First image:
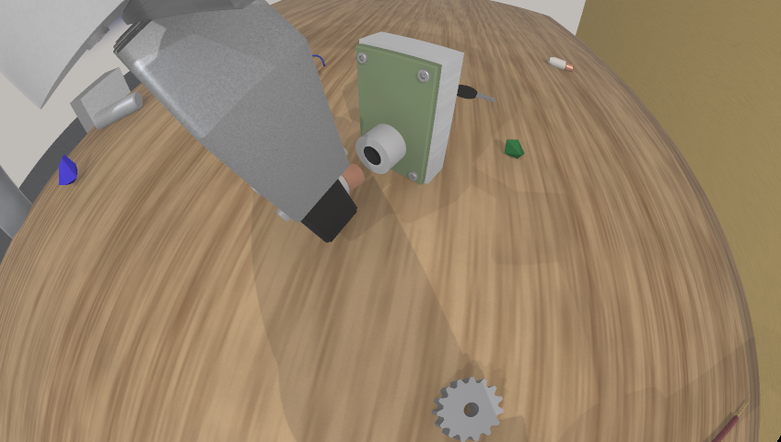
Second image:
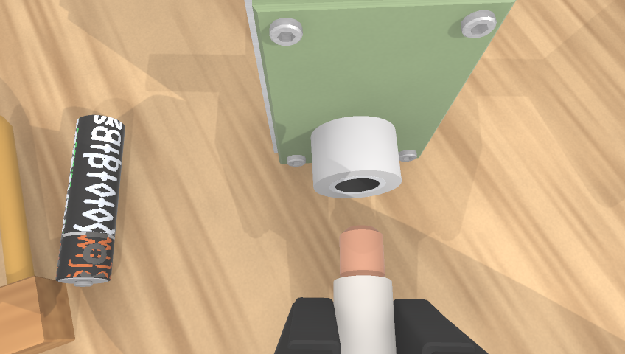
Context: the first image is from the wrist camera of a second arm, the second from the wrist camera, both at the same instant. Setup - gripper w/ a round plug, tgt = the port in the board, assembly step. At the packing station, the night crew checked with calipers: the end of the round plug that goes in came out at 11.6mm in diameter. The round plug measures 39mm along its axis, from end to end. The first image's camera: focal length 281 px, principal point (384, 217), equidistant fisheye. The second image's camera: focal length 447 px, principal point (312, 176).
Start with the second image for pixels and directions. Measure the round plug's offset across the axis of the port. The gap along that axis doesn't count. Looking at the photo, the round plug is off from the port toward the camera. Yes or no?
No
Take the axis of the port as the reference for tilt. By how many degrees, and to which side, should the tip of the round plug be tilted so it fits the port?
3° to the left
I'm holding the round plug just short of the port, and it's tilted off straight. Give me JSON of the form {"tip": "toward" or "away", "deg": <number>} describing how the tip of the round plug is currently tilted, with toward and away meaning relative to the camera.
{"tip": "away", "deg": 7}
